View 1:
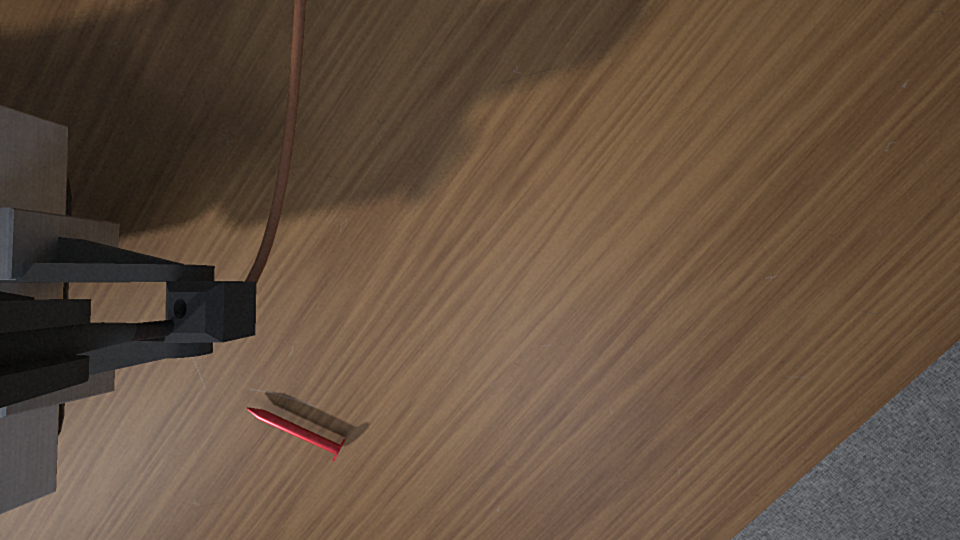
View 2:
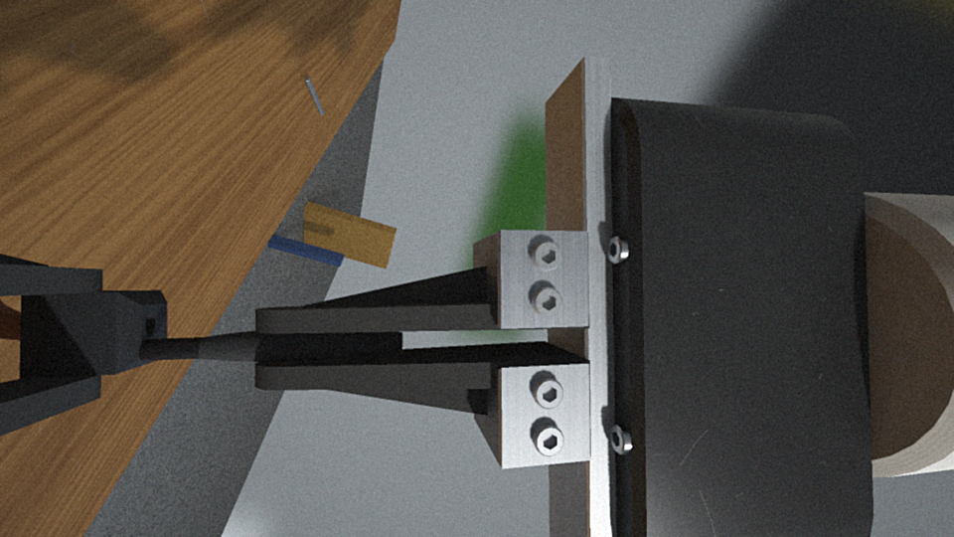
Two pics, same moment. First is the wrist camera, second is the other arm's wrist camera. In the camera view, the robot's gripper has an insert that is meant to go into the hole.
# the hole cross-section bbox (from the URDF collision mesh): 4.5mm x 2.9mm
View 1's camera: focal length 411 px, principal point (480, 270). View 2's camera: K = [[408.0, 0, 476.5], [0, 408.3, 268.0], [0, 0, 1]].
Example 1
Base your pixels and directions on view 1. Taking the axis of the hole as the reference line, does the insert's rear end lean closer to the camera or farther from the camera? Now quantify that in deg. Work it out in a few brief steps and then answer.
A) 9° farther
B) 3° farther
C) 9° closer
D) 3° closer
Tip at (168, 328)
20 mm back along its center line: (75, 339)
If it were straight, that would be at (80, 340)
The difference has a component of 5.2 px farther from the camera
At about 5.95 px/mm, that's 5.2 / 5.95 = 0.9 mm
Its rear end leans asin(0.9 / 20) = 3° that way, so its tip points closer to the camera
Answer: B
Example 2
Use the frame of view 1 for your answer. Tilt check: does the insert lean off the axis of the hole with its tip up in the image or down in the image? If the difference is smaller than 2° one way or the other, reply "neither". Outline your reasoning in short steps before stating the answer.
Tip at (168, 328)
20 mm back along its center line: (75, 339)
If it were straight, that would be at (80, 340)
The difference has a component of 1.6 px up in the image
At about 5.9 px/mm, that's 1.6 / 5.9 = 0.3 mm
Its rear end leans asin(0.3 / 20) = 1° that way, so its tip points down in the image
Answer: neither
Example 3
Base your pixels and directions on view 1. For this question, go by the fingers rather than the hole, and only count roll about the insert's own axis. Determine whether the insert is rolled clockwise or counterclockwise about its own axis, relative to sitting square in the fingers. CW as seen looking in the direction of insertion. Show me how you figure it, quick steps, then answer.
Across its tip, its midline runs from (164, 336) to (172, 320)
Square in the fingers, that would run from (168, 336) to (168, 319)
So it's rolled about 26° clockwise
Answer: clockwise
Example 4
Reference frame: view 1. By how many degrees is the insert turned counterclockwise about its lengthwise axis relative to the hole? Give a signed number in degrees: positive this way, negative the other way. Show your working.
Across its tip, its midline runs from (164, 336) to (172, 320)
Matched to the hole, that would run from (168, 336) to (168, 319)
So it's rolled about 26° clockwise
Answer: -26
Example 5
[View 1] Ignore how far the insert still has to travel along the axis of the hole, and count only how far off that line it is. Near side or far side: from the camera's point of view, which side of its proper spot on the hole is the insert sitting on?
Far side
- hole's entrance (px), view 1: (180, 308)
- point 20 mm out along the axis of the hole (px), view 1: (95, 315)
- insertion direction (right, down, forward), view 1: [-0.01, 0.04, 1.00]
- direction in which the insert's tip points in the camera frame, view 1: [0.04, 0.05, 1.00]
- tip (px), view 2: (143, 349)
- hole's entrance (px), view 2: (150, 324)
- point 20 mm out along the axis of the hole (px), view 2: (268, 321)
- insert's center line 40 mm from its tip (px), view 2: (376, 341)
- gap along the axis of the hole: 0.2 mm
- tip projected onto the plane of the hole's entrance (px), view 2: (142, 349)
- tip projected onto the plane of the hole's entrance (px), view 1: (169, 327)
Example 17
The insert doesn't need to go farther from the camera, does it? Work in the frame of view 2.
Yes, it does.
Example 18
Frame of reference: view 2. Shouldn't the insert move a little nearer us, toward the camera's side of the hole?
No
